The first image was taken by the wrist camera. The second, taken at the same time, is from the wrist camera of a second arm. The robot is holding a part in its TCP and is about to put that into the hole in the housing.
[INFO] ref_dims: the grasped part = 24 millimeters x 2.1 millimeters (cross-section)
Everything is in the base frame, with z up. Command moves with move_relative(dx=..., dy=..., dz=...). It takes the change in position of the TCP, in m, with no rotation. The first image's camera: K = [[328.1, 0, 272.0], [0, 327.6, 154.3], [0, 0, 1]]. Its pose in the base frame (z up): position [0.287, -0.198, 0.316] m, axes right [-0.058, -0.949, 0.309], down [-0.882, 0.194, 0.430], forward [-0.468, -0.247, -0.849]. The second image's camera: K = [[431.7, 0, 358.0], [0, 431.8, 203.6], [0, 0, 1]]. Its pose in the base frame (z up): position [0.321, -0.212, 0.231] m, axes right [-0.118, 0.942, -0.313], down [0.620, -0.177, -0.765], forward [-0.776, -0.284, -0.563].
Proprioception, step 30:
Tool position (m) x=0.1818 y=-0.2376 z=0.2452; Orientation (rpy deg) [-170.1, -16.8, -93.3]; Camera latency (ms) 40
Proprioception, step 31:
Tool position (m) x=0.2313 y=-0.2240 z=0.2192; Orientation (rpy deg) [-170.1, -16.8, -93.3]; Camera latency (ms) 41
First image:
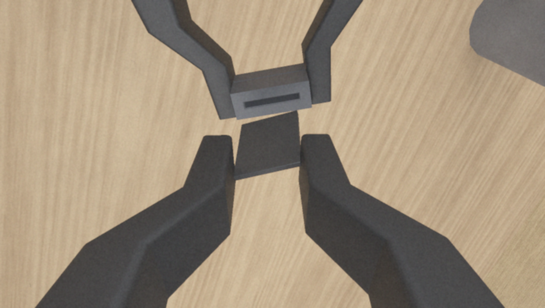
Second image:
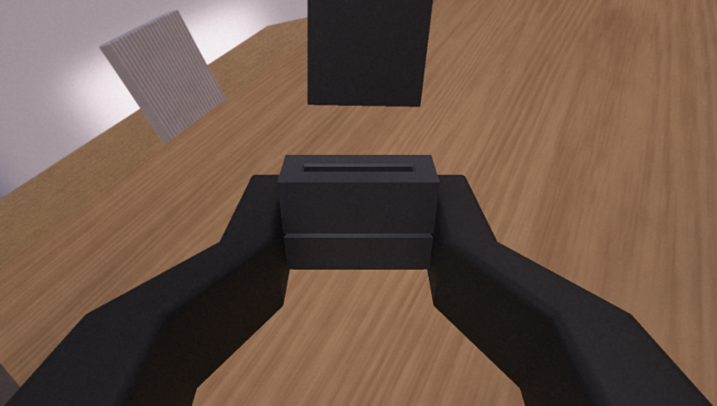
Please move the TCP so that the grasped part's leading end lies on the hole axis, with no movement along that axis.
move_relative(dx=0.0017, dy=-0.0009, dz=0.0005)
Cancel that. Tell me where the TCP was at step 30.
x=0.1818 y=-0.2376 z=0.2452
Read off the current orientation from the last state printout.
[-170.1, -16.8, -93.3]
